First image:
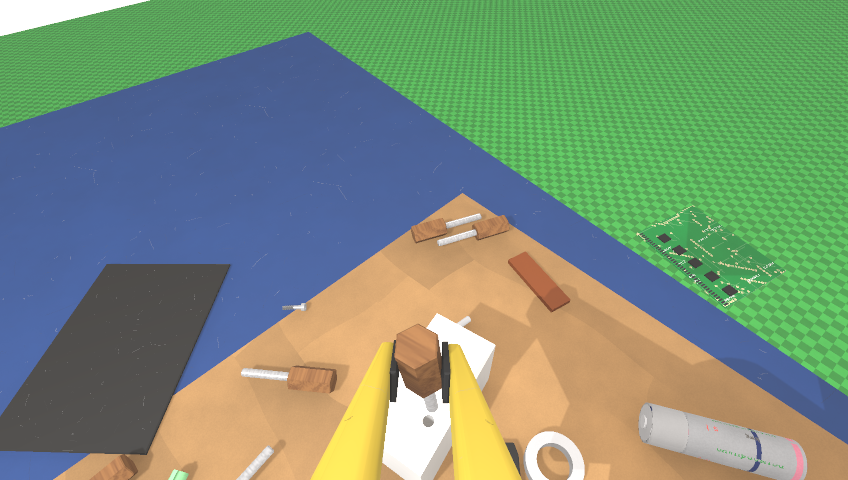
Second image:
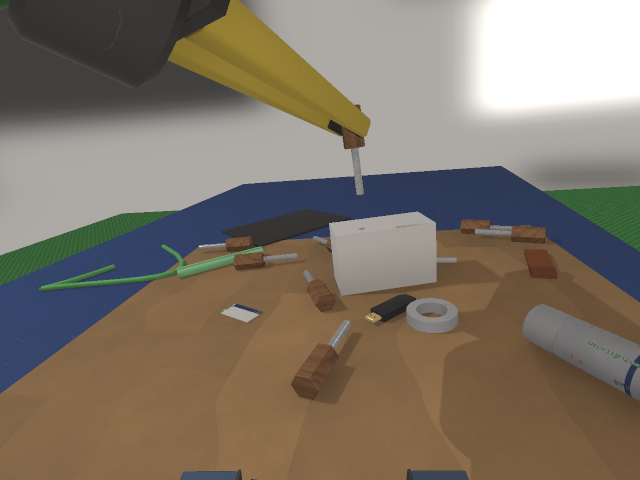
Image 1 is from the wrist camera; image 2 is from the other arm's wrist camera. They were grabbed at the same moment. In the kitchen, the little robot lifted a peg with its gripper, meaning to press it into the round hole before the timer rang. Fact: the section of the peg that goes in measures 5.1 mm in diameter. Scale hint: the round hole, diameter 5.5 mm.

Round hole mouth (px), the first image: [428, 421]

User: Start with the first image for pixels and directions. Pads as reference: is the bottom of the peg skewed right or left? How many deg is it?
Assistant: 7° right

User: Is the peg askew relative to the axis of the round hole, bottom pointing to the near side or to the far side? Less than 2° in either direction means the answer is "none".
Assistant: none
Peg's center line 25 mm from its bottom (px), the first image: [426, 384]
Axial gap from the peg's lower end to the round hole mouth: 26 mm
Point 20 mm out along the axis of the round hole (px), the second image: [360, 201]
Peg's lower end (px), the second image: [360, 194]
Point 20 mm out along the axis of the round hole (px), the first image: [426, 406]
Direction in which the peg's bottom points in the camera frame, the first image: [0.10, 0.64, 0.76]
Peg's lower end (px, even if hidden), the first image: [432, 406]
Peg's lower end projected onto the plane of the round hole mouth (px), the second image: [362, 229]

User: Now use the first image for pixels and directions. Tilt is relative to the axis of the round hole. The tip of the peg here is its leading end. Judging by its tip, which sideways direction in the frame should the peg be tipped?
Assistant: Left

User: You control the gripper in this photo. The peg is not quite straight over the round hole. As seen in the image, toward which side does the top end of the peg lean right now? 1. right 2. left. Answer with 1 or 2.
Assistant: 2

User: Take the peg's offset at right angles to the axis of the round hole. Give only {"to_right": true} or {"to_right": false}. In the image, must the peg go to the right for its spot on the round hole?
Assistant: {"to_right": false}

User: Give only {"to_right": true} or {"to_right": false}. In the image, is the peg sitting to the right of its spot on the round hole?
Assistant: {"to_right": true}

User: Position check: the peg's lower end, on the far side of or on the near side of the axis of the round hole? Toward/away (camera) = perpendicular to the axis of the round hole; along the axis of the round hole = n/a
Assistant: Near side
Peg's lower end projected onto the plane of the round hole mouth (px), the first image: [433, 425]
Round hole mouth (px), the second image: [362, 228]
